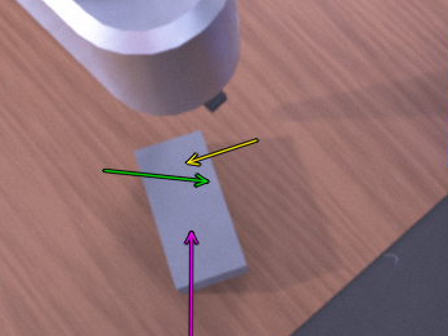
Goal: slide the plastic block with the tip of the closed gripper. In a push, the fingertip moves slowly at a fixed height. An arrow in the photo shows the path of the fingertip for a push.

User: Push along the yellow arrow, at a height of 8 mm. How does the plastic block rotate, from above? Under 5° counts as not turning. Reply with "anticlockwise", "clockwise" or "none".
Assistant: anticlockwise
